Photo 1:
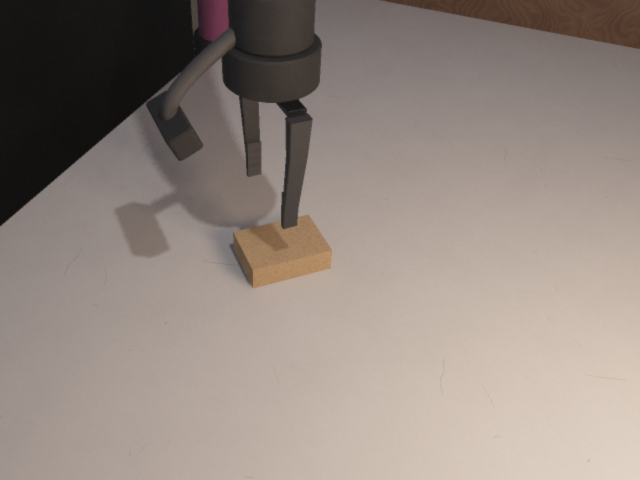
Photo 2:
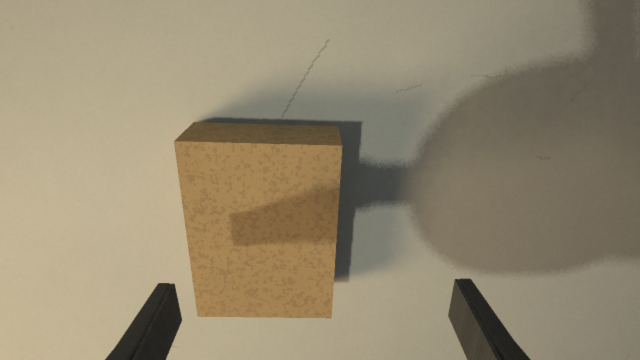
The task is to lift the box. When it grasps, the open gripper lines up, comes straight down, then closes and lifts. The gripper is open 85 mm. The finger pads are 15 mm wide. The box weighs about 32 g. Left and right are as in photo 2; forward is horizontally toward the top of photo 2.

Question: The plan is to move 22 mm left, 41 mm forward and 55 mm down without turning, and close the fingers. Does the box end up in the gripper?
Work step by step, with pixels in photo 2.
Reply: Open fingertips: [151, 124] and [364, 122]
Their height above the table: 8 mm
Way in: clear.
The fingers overlap it by 17 mm from their tips.
Width at the pads: 60 mm
Once gripped, the pads press on it head-on.
Weight: about 32 g
Center of mass: [265, 224], 41 mm horizontally from the middle of where it's gripped
The pads can hold that.
Answer: Yes
